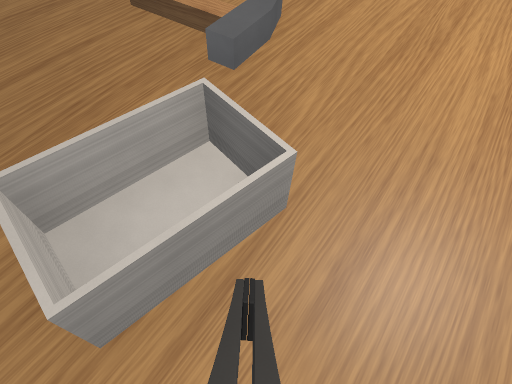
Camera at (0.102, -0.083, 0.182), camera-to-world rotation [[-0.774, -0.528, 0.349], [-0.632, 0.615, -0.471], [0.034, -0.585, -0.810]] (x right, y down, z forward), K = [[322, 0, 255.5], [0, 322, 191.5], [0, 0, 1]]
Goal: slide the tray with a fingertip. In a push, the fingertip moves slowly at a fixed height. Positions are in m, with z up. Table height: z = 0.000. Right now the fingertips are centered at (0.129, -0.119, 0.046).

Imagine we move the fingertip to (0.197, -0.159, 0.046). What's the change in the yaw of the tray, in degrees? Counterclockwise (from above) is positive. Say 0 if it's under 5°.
26

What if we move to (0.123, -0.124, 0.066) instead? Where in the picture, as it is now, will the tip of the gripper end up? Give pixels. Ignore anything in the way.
(269, 277)

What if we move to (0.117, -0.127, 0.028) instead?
(279, 311)

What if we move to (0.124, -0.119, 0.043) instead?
(258, 305)

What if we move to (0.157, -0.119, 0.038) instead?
(203, 263)

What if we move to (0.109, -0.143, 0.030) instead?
(313, 294)
